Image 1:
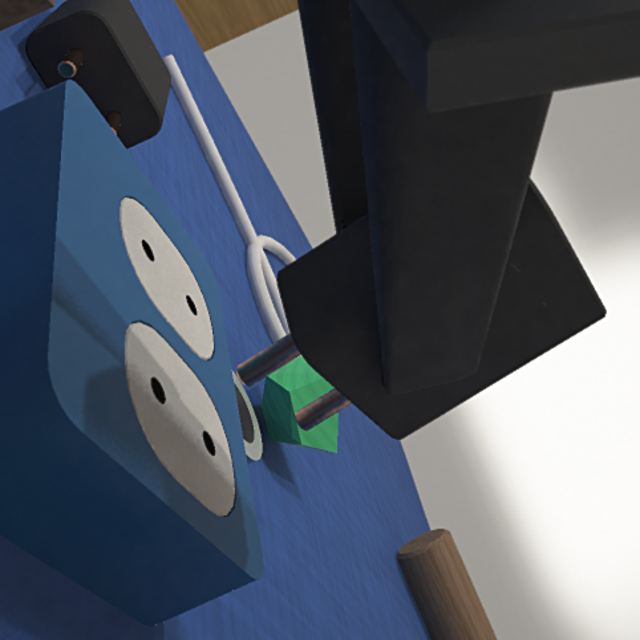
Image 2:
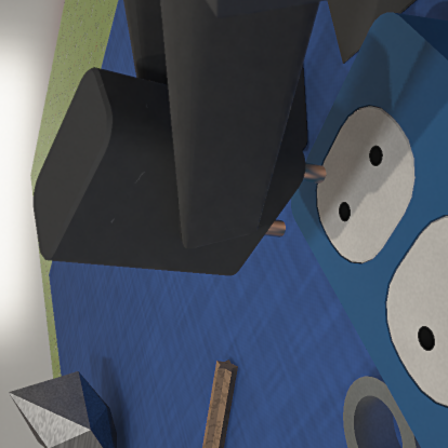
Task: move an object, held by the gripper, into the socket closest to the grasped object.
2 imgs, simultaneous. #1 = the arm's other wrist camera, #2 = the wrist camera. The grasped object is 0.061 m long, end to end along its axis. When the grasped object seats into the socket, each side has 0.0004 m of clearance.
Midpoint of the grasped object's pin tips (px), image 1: (272, 400)
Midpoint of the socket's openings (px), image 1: (184, 418)
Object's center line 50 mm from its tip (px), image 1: (498, 259)
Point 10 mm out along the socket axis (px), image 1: (234, 395)
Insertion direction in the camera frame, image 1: [-0.91, 0.41, 0.01]
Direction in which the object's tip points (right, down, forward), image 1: [-0.84, 0.53, 0.12]
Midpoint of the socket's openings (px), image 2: (359, 184)
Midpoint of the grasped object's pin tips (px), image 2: (300, 202)
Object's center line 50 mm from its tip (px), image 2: (117, 172)
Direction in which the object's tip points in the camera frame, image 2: [0.85, 0.19, 0.49]
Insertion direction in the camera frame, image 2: [0.92, 0.05, 0.38]
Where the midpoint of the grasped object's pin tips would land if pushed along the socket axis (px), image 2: (350, 202)
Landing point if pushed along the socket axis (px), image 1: (200, 433)
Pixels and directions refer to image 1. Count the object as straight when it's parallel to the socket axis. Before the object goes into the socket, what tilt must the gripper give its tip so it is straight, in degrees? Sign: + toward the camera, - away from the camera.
+7°
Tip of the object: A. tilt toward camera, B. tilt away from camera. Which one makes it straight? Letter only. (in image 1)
A
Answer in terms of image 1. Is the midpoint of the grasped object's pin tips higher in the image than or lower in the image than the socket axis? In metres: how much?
Lower, 0.0037 m
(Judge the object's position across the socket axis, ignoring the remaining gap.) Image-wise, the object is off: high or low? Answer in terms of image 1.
Low
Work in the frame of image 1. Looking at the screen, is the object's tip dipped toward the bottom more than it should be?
Yes
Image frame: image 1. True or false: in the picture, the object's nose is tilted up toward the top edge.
False
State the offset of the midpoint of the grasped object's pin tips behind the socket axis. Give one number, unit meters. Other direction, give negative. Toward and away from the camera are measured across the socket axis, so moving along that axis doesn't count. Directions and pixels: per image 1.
0.0048
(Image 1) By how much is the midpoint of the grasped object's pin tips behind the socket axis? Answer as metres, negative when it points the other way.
0.0048
